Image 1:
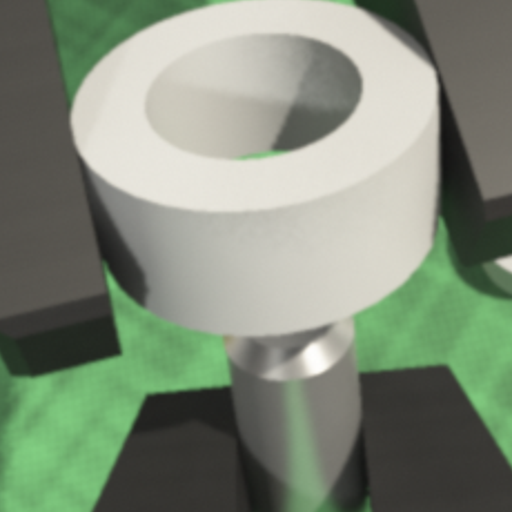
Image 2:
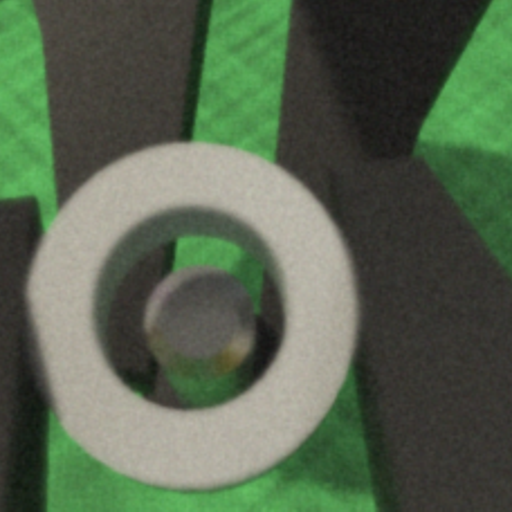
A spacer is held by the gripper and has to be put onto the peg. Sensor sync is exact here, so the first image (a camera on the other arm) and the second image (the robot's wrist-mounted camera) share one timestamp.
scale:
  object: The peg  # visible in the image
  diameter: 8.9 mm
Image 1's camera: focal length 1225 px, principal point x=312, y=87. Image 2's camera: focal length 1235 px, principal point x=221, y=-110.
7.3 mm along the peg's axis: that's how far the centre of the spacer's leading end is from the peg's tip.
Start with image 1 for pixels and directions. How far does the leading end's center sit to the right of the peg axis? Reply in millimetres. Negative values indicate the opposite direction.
-0.2

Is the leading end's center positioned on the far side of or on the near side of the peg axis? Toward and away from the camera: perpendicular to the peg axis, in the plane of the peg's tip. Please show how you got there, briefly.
Leading end at x=270, y=214, peg at x=286, y=314
Gap along the axis ≈ 7.3 mm
Pushed straight on, it lands at x=280, y=296
Its miss has a component of 18.8 px to the far side
Scale that way ≈ 10.6 px/mm
Offset = 18.8 / 10.6 = 1.8 mm
=> Far side
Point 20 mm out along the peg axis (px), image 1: x=254, y=65
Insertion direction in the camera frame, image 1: [0.08, 0.82, 0.57]
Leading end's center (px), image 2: x=196, y=327
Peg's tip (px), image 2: x=199, y=318
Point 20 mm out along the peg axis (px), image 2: x=186, y=267
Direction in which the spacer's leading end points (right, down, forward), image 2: [0.02, 0.47, 0.88]
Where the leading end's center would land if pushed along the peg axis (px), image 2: x=200, y=342
